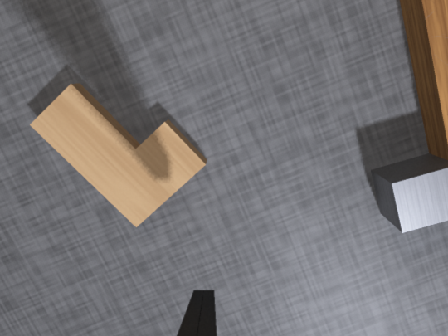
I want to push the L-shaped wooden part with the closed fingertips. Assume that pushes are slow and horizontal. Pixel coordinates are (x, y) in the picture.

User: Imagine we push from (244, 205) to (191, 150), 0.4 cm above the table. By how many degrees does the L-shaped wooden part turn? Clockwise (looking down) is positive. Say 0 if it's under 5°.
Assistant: -14
